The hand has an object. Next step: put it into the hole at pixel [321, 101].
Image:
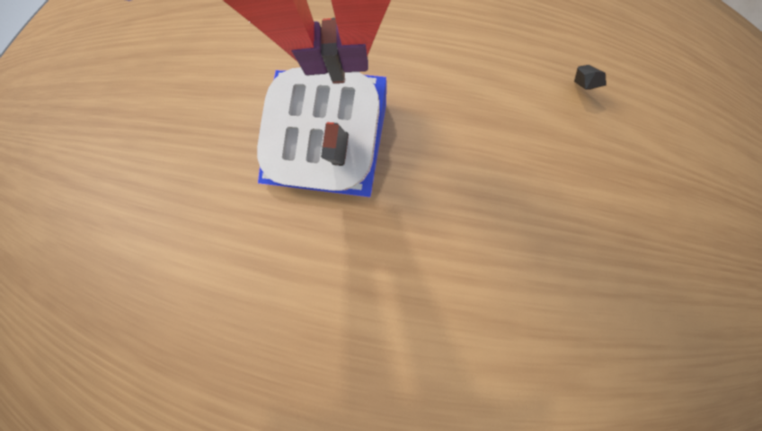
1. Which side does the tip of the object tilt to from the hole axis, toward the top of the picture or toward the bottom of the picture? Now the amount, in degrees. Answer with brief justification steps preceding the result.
Tip at (338, 67)
30 mm back along its center line: (329, 36)
If it were straight, that would be at (324, 39)
The difference has a component of 2.6 px toward the top of the picture
At about 2.27 px/mm, that's 2.6 / 2.27 = 1.1 mm
Its back end leans asin(1.1 / 30) = 2° that way, so its tip points toward the bottom of the picture
Answer: 2° down
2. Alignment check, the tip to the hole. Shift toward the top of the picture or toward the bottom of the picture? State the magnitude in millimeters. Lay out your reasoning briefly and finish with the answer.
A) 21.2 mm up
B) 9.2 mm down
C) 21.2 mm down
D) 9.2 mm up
Tip at (338, 67), hole at (321, 101)
Gap along the axis ≈ 24.7 mm
Pushed straight in, it lands at (346, 83)
Its miss has a component of 16.3 px toward the top of the picture
Scale that way ≈ 1.77 px/mm
Offset = 16.3 / 1.77 = 9.2 mm
Answer: B
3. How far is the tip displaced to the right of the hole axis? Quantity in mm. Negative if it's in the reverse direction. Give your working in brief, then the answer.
Tip at (338, 67), hole at (321, 101)
Gap along the axis ≈ 24.7 mm
Pushed straight in, it lands at (346, 83)
Its miss has a component of 24.9 px to the right
Scale that way ≈ 1.85 px/mm
Offset = 24.9 / 1.85 = 13.5 mm
Answer: 13.5
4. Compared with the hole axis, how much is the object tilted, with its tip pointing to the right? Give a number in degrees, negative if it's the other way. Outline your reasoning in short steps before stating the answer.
Tip at (338, 67)
30 mm back along its center line: (329, 36)
If it were straight, that would be at (324, 39)
The difference has a component of 4.6 px to the right
At about 2.58 px/mm, that's 4.6 / 2.58 = 1.8 mm
Its back end leans asin(1.8 / 30) = 3° that way, so its tip points to the left
Answer: -3
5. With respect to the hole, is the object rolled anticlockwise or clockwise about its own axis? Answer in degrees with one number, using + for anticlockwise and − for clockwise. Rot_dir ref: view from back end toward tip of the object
10
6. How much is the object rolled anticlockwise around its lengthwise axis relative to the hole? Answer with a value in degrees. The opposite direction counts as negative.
10
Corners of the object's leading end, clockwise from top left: (331, 51), (344, 50), (345, 83), (331, 84)
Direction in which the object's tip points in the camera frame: [0.00, 0.00, 1.00]
